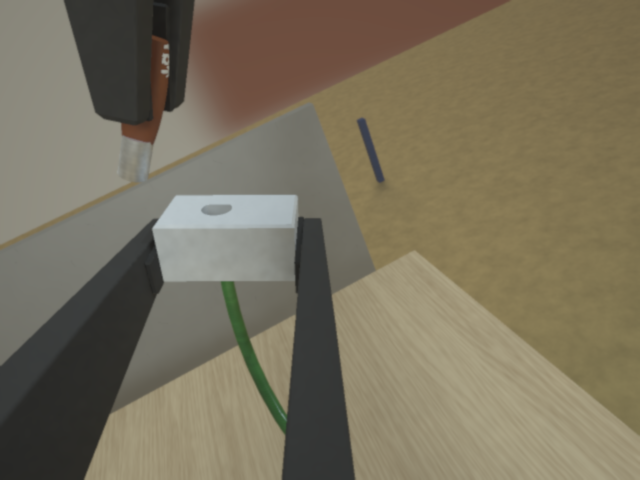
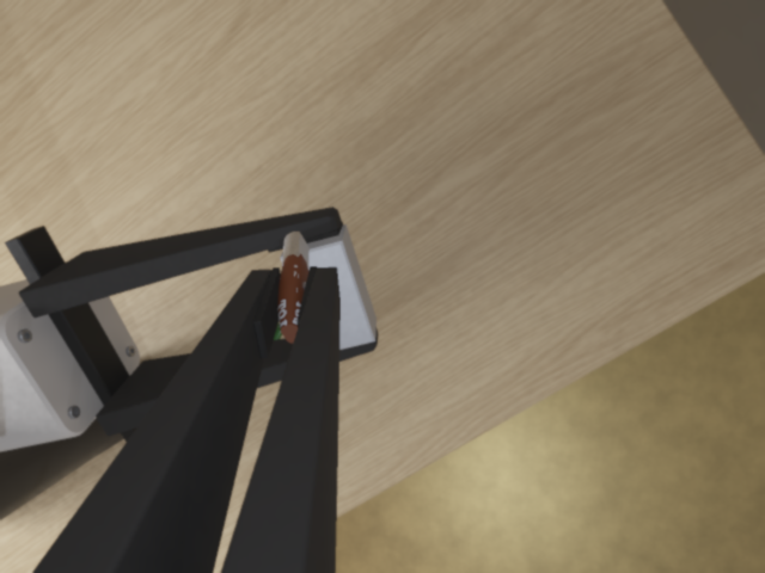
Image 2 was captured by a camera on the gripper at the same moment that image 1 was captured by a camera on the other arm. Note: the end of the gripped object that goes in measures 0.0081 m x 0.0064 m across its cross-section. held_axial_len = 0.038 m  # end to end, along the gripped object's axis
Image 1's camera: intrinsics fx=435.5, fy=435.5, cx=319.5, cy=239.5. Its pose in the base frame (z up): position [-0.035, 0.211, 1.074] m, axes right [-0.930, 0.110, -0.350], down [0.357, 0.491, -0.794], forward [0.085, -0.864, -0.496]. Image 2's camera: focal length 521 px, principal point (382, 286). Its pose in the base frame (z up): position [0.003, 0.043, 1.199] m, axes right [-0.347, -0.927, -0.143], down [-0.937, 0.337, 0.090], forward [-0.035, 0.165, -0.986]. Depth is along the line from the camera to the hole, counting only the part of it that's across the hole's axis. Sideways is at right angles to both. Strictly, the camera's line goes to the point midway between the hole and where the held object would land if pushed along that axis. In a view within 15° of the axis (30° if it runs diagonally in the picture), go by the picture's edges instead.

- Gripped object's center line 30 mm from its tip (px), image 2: (293, 311)
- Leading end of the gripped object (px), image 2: (297, 241)
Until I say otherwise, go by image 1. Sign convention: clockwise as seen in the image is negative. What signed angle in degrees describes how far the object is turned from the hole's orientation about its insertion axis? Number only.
6
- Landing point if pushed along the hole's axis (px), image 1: (140, 209)
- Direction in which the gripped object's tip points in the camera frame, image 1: [-0.33, 0.83, 0.46]
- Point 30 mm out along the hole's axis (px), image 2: (314, 335)
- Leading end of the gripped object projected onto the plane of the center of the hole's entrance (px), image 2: (302, 230)
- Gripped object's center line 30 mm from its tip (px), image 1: (148, 70)
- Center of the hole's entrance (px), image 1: (216, 208)
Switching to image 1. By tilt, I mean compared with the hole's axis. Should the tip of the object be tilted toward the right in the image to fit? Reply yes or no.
yes
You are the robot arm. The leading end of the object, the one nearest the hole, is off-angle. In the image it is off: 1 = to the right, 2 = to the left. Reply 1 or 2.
2
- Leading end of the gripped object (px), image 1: (132, 175)
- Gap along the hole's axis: 10.6 mm
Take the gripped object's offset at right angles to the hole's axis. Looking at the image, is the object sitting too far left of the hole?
Yes
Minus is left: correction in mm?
21.3 mm
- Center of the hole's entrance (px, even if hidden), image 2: (325, 291)
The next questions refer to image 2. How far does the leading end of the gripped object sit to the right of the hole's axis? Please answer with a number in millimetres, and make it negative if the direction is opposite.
-13.8
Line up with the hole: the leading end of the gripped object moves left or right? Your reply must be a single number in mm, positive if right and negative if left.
13.8
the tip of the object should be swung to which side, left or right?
right
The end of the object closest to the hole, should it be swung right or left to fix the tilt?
It should be swung right.
